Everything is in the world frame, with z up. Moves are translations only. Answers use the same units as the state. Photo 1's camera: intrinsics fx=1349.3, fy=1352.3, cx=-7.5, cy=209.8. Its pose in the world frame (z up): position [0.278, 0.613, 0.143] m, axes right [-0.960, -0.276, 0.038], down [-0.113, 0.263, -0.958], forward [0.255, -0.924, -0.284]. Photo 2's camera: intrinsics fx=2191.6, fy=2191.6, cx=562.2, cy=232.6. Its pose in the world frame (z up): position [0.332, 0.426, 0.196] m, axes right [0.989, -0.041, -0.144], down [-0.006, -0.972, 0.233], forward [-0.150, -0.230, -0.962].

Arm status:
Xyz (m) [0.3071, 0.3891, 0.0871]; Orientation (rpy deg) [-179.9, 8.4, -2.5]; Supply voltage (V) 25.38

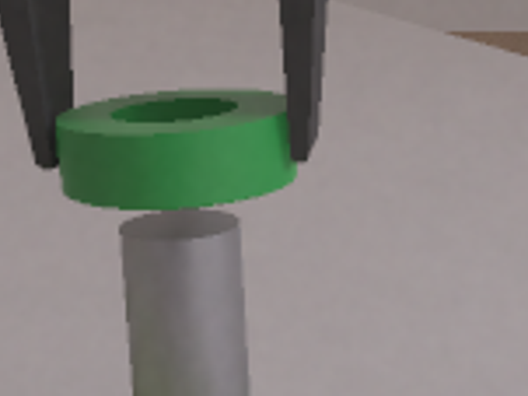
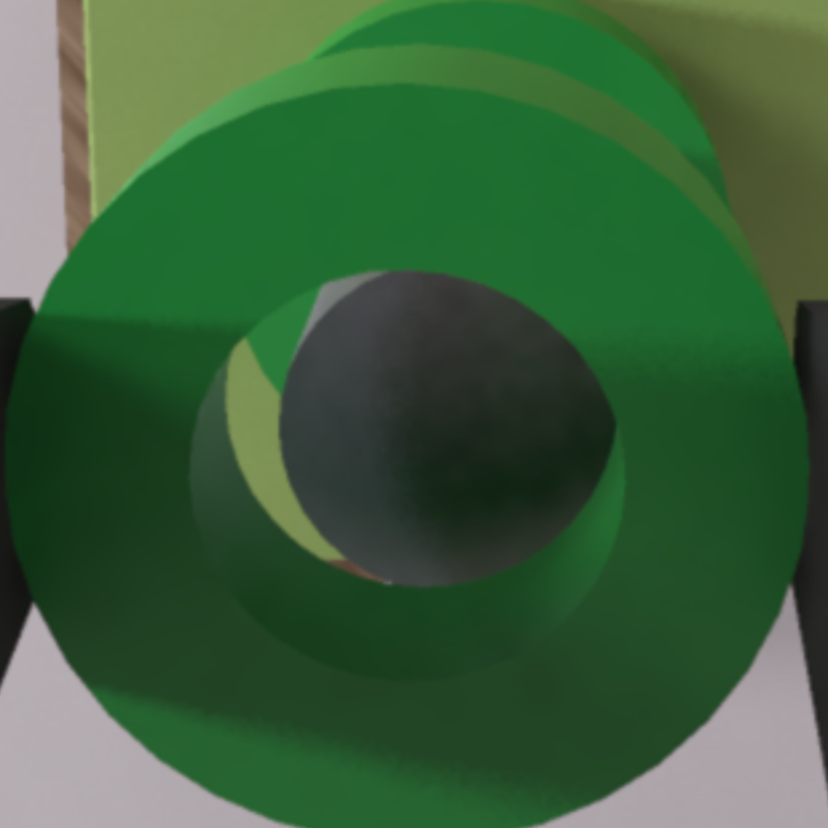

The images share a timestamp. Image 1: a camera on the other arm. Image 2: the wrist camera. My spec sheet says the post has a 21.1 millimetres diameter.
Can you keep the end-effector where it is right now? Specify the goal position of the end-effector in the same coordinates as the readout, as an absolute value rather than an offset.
[0.3071, 0.3891, 0.0871]
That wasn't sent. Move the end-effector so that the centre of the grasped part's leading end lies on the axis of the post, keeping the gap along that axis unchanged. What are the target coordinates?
[0.3083, 0.3844, 0.0869]
